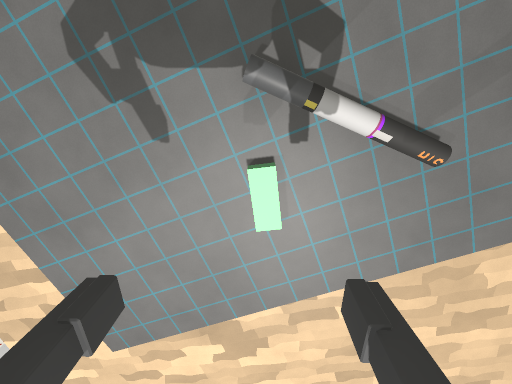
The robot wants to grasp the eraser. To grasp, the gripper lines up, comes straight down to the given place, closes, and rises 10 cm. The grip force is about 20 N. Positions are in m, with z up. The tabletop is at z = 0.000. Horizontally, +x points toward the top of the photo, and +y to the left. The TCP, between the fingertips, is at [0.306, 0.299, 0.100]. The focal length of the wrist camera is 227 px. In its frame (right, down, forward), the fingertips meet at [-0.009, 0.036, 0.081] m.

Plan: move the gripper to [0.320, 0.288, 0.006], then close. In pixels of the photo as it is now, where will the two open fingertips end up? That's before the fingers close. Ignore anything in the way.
[208, 177] and [317, 178]

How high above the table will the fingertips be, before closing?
0.006 m

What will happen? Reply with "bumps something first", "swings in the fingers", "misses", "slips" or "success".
success

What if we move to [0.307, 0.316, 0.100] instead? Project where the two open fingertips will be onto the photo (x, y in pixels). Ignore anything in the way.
[75, 287] and [295, 291]

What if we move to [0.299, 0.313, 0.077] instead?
[125, 264] and [294, 266]

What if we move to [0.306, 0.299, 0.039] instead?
[179, 215] and [308, 216]

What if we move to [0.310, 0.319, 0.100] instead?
[65, 281] and [288, 284]

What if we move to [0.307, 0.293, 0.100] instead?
[137, 289] and [360, 292]

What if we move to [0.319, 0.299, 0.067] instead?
[155, 216] and [322, 217]

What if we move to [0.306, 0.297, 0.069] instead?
[163, 242] and [326, 244]
